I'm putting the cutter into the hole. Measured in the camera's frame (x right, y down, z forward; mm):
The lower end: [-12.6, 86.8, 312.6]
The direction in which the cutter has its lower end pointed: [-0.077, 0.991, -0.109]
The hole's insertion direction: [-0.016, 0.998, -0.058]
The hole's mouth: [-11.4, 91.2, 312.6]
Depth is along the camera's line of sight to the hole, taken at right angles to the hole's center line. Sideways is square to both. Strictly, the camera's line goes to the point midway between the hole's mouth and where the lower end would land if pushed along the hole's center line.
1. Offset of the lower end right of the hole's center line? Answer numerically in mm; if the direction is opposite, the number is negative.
-1
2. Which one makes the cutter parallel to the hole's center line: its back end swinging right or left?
left
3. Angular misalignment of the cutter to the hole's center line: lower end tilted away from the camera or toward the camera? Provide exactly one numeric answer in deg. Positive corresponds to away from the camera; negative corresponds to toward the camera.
-2.8
